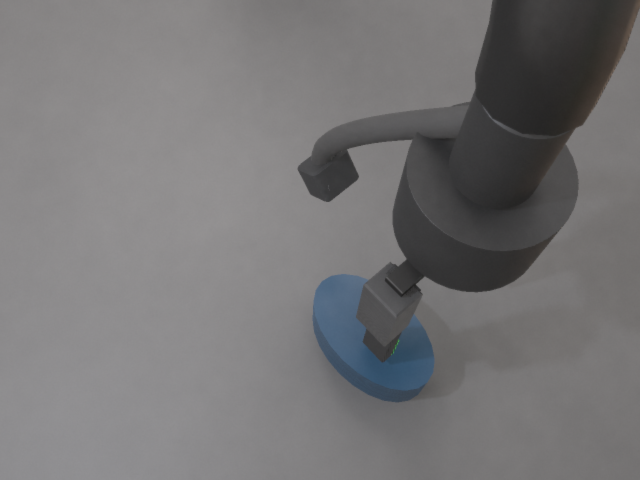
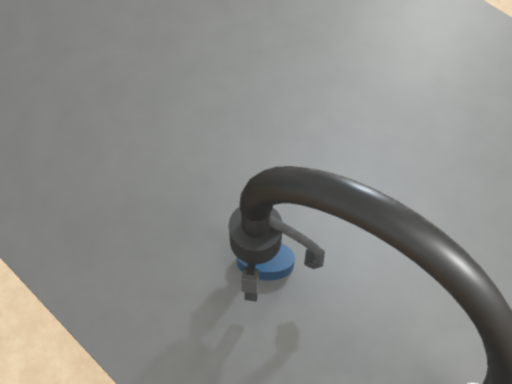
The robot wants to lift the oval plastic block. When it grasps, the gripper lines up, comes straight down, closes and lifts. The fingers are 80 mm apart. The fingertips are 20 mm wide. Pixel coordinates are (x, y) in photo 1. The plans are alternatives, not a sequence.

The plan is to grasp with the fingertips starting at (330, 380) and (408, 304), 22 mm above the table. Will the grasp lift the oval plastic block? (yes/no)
yes

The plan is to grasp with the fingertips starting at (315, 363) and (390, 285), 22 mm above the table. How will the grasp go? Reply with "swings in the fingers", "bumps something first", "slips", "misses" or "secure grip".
secure grip

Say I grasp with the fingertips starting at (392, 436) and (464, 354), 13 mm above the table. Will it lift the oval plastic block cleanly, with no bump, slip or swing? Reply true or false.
false
